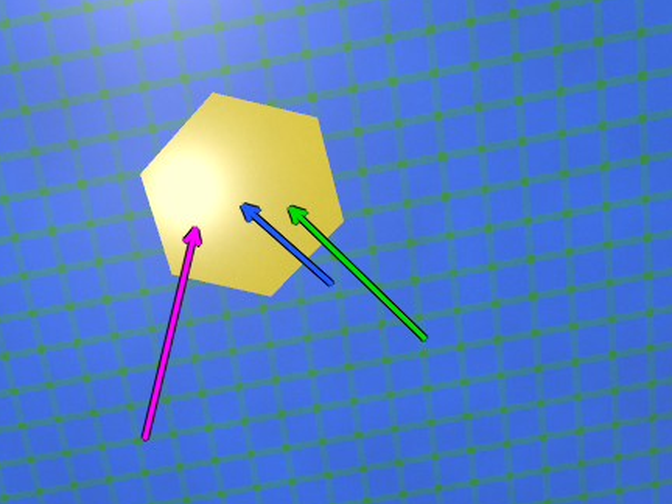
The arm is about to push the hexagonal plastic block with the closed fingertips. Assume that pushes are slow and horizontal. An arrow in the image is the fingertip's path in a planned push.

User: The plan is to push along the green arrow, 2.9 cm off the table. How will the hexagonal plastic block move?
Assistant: It slides, and turns counterclockwise by about 5° (seen from above).
